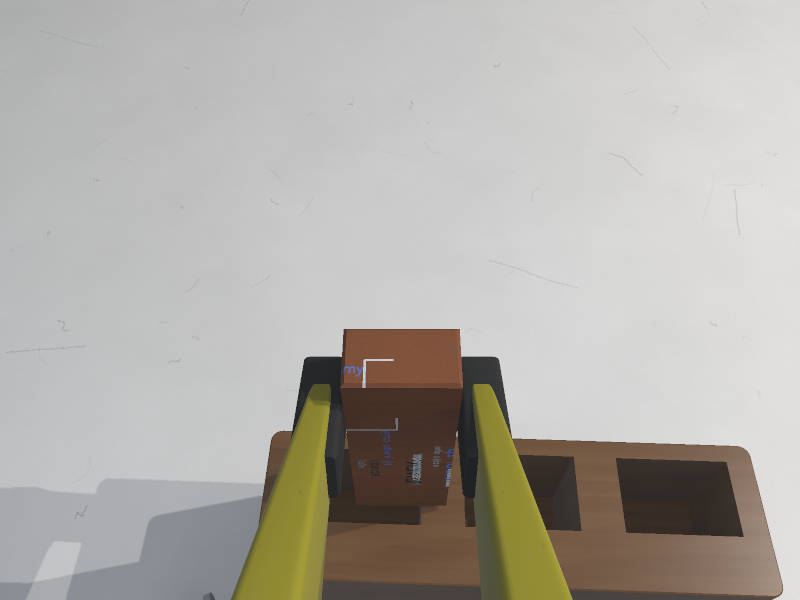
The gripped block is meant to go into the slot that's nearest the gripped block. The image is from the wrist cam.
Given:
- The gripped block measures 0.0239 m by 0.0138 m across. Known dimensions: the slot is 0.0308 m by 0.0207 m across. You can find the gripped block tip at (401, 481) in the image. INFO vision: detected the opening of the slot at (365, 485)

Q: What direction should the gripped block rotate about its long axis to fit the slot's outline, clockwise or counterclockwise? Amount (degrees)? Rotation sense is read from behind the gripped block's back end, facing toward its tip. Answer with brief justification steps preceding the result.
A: Across its tip, its midline runs from (360, 481) to (442, 481)
Matched to the slot, that would run from (360, 479) to (442, 482)
So it's rolled about 2° counterclockwise
Answer: clockwise, 2°

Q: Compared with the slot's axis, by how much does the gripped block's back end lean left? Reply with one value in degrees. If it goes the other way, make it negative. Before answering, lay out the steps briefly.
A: Tip at (401, 481)
50 mm back along its center line: (401, 392)
If it were straight, that would be at (401, 398)
The difference has a component of 0.7 px right
At about 4.64 px/mm, that's 0.7 / 4.64 = 0.2 mm
Its back end leans asin(0.2 / 50) = 0° that way
Answer: 0

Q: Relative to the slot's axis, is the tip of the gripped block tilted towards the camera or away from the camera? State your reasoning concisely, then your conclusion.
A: Tip at (401, 481)
50 mm back along its center line: (401, 392)
If it were straight, that would be at (401, 398)
The difference has a component of 5.9 px away from the camera
At about 4.18 px/mm, that's 5.9 / 4.18 = 1.4 mm
Its back end leans asin(1.4 / 50) = 2° that way, so its tip points towards the camera
Answer: towards

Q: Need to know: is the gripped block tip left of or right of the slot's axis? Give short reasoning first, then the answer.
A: Tip at (401, 481), slot at (365, 485)
Gap along the axis ≈ 1.4 mm
Pushed straight in, it lands at (401, 483)
Its miss has a component of 36.0 px right
Scale that way ≈ 3.65 px/mm
Offset = 36.0 / 3.65 = 9.9 mm
Answer: right
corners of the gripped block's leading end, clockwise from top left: (360, 459), (441, 460), (443, 503), (359, 503)
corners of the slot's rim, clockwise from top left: (313, 447), (422, 451), (420, 525), (305, 521)
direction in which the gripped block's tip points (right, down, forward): [0.00, 0.59, 0.81]
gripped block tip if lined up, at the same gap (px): (365, 483)
